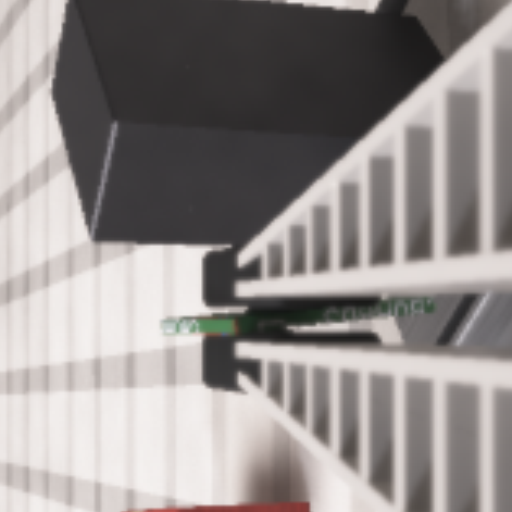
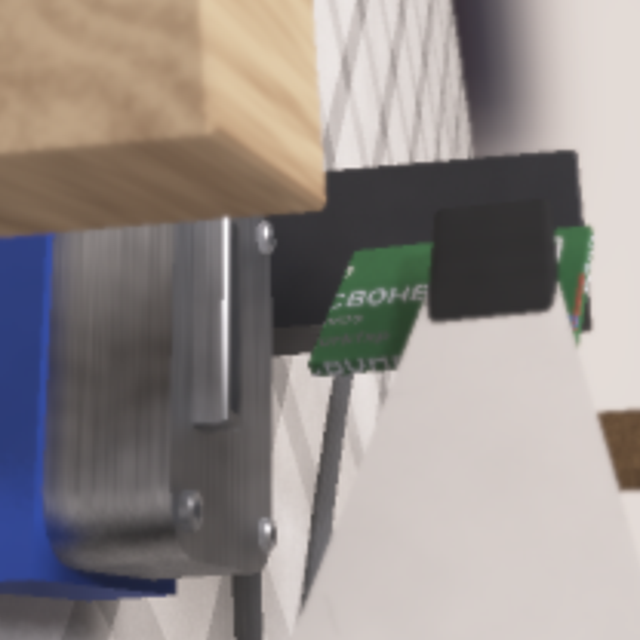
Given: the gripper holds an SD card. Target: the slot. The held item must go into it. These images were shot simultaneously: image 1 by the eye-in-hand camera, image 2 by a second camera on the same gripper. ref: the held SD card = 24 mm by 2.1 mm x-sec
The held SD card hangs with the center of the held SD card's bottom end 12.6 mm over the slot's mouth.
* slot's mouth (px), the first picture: (462, 308)
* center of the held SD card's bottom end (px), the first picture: (388, 305)
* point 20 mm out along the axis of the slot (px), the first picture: (343, 306)
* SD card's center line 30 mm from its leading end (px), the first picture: (208, 325)
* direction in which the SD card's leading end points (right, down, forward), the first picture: [0.88, -0.10, 0.46]
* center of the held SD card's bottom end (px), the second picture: (333, 310)
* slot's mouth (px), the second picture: (234, 316)
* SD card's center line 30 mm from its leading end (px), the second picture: (569, 287)
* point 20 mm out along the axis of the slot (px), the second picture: (391, 304)
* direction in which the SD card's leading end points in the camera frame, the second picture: [-0.97, 0.10, 0.23]
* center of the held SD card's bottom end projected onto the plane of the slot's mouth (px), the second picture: (235, 318)
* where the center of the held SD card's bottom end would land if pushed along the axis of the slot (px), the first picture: (462, 306)

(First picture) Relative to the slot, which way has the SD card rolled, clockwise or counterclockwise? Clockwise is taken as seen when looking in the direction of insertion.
clockwise

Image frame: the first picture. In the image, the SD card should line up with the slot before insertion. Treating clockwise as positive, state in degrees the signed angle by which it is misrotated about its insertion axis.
+40°

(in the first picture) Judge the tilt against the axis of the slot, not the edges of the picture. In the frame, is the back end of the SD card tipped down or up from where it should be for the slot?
down

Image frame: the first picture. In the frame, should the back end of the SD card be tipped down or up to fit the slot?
up

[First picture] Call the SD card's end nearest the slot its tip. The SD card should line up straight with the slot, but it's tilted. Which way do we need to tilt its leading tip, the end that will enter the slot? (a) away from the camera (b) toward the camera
b
